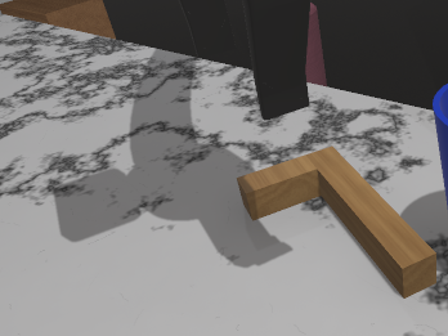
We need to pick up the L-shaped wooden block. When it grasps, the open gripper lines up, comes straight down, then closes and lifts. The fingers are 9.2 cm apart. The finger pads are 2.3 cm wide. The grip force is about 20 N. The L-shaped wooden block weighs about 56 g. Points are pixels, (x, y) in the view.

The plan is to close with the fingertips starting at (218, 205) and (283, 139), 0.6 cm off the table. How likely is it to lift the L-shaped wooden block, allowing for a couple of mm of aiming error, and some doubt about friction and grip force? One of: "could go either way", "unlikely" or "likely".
unlikely
